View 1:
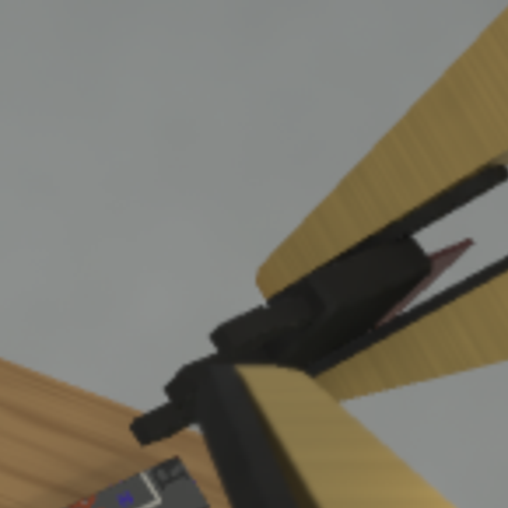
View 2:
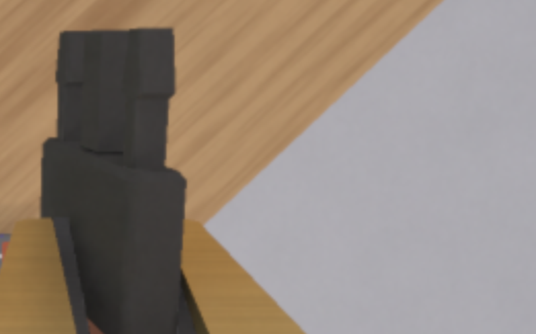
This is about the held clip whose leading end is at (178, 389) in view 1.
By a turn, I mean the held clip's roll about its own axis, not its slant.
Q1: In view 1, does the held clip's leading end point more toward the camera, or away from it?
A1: toward
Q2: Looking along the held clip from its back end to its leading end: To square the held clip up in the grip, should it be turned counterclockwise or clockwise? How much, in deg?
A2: counterclockwise, 9°
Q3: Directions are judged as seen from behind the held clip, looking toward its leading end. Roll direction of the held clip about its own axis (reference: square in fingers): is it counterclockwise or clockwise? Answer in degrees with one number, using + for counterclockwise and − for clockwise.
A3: -9
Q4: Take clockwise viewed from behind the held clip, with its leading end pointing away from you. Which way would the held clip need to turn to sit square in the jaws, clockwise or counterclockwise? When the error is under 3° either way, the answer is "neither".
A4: counterclockwise
